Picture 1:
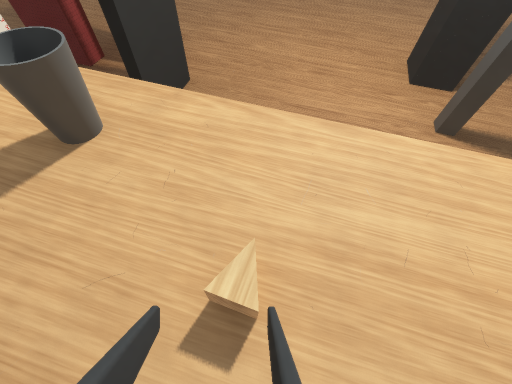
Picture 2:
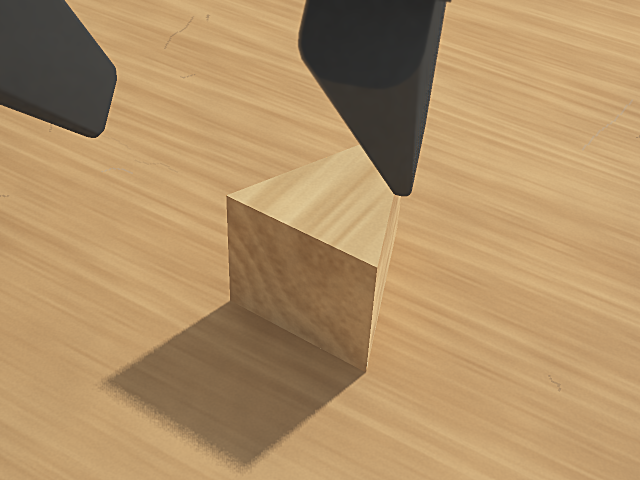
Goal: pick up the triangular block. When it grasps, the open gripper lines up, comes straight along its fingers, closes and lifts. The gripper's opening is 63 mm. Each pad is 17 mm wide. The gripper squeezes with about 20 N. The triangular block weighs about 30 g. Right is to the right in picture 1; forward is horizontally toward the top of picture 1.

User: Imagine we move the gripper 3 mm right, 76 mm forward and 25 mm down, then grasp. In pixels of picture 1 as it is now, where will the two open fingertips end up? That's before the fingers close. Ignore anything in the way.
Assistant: (191, 222) and (266, 223)

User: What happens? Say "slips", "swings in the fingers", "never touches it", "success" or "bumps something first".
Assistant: never touches it

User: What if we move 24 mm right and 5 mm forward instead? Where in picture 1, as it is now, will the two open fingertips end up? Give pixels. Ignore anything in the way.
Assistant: (202, 307) and (307, 308)

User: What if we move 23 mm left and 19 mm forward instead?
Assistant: (129, 283) and (229, 284)

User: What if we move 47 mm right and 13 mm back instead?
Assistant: (238, 343) and (349, 343)

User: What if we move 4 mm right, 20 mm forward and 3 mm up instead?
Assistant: (172, 280) and (273, 281)

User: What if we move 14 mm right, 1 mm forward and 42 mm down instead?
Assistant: (195, 324) and (282, 325)

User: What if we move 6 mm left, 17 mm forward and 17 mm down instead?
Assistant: (164, 293) and (256, 294)

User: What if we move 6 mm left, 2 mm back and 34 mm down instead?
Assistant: (165, 328) and (255, 328)

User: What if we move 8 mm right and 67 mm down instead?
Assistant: (193, 330) and (270, 330)
